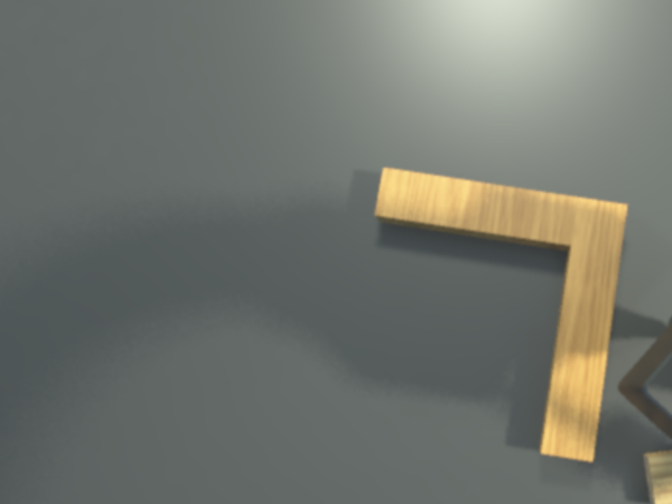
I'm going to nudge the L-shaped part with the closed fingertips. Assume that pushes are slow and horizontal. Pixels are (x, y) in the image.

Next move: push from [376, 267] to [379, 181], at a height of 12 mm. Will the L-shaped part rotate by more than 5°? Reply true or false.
true
